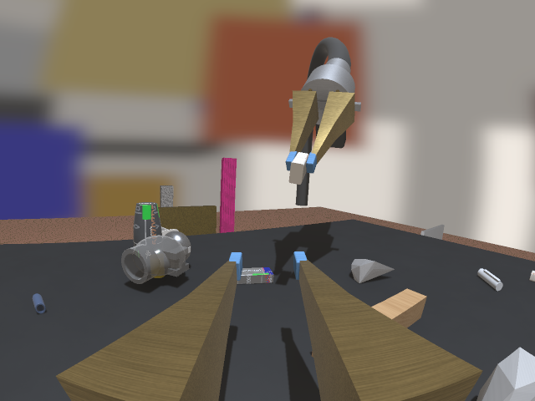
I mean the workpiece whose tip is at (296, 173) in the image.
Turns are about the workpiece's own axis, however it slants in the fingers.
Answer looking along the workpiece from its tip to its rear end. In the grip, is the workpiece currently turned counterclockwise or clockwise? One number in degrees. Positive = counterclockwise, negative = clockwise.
-6
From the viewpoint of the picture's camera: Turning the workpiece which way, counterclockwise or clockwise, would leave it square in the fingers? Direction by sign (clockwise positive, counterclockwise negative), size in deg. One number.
-6
